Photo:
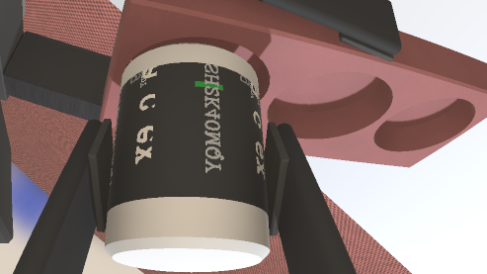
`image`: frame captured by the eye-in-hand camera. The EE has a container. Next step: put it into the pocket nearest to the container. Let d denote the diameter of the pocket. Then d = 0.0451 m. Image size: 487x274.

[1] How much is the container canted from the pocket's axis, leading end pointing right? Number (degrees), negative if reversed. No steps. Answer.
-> 0
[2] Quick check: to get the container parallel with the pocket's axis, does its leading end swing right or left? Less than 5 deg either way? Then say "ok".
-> ok
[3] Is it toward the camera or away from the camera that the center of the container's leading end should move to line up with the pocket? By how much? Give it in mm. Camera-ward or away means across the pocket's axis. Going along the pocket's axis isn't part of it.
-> away, 2.3 mm
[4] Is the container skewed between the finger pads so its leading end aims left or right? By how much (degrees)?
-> 0 deg
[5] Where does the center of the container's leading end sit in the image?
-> (189, 81)
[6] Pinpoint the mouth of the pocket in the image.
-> (196, 85)
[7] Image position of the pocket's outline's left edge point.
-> (123, 84)
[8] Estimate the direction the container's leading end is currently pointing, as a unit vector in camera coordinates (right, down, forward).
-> [0.01, -0.84, 0.54]
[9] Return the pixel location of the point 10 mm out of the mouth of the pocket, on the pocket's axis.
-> (195, 113)
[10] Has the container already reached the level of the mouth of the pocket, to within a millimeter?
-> yes
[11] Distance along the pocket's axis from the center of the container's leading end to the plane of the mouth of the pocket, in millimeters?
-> 0.3 mm
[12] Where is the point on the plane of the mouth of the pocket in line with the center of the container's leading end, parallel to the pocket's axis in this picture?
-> (189, 80)
